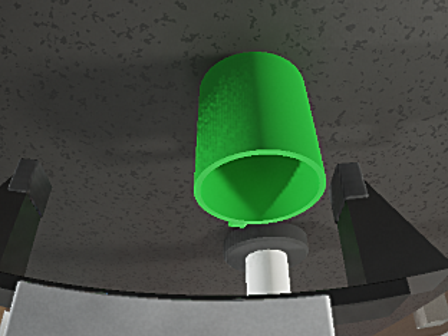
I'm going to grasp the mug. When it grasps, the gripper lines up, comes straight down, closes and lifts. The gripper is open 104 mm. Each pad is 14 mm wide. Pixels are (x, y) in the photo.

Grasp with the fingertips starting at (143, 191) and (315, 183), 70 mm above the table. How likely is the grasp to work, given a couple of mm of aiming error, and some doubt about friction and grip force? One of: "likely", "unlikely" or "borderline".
borderline
